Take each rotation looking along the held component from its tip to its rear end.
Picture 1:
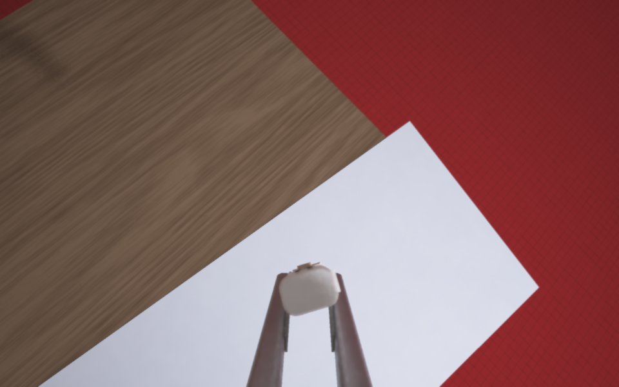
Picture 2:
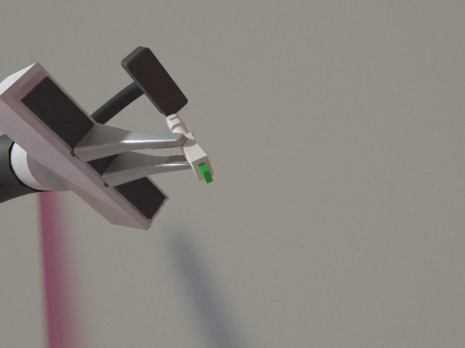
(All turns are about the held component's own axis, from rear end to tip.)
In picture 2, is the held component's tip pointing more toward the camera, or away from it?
toward
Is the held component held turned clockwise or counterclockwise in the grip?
clockwise
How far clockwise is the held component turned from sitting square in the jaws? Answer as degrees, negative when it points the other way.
16
